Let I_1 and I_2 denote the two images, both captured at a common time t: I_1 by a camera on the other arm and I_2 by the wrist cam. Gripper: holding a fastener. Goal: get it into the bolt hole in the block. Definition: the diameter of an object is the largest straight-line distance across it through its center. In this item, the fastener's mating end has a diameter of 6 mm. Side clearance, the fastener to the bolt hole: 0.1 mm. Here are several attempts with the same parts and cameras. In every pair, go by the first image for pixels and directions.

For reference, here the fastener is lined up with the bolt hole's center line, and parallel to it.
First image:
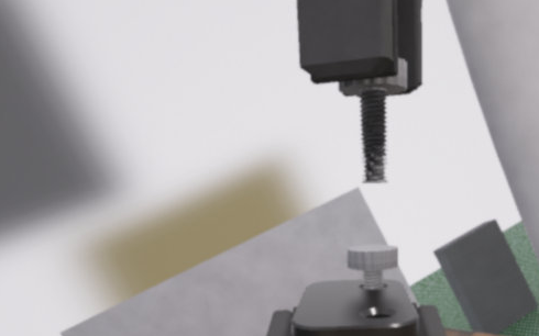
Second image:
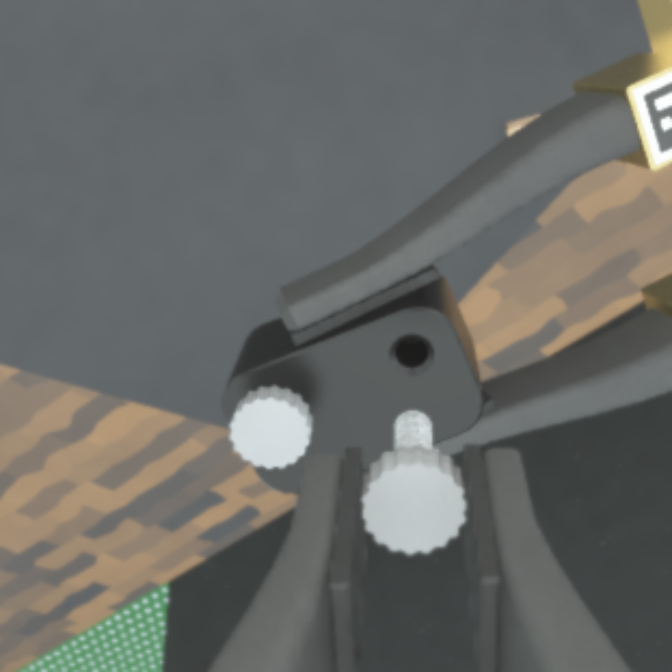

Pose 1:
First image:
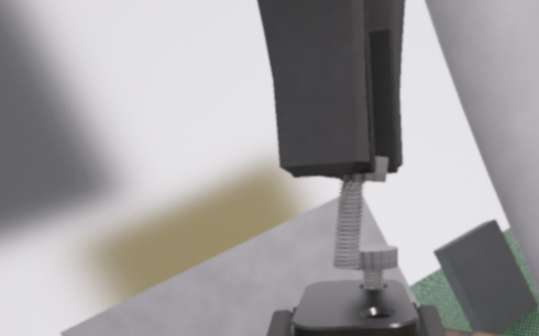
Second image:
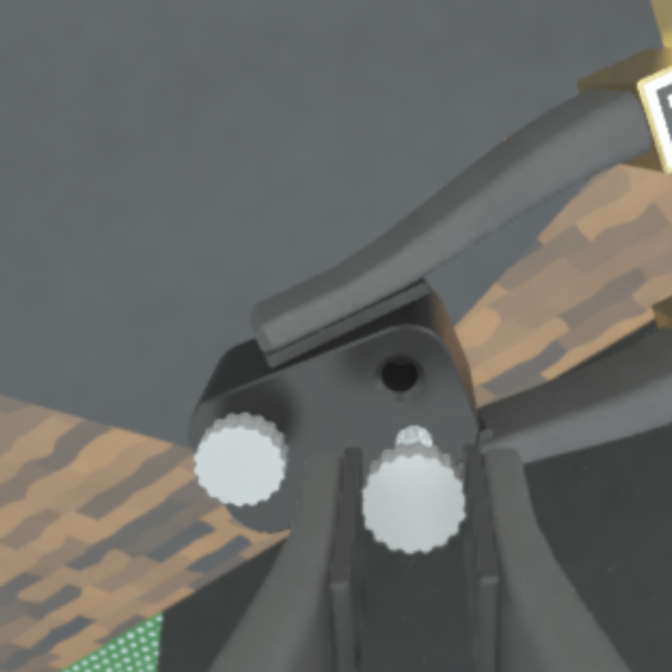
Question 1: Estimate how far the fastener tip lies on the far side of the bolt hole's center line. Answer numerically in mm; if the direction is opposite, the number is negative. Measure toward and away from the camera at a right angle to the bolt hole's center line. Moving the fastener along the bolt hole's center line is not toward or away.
0.3
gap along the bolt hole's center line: 10.9 mm

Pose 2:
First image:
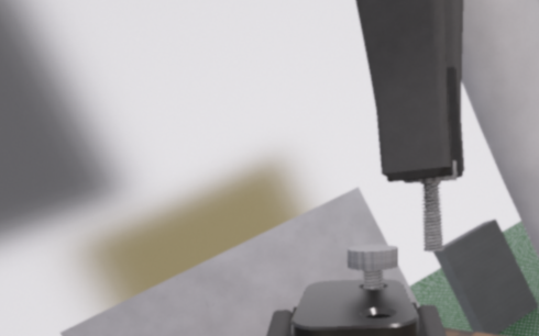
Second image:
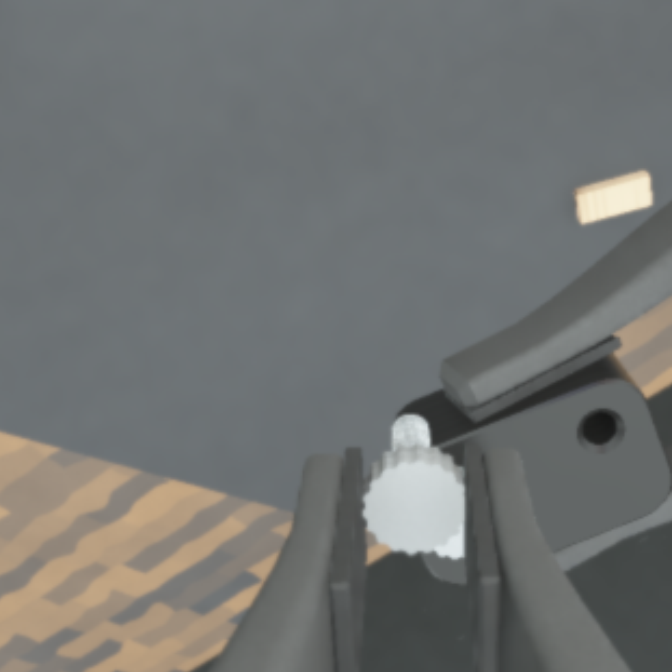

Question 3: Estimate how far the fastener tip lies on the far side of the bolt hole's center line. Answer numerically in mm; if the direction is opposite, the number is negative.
30.8
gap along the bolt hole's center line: 9.5 mm
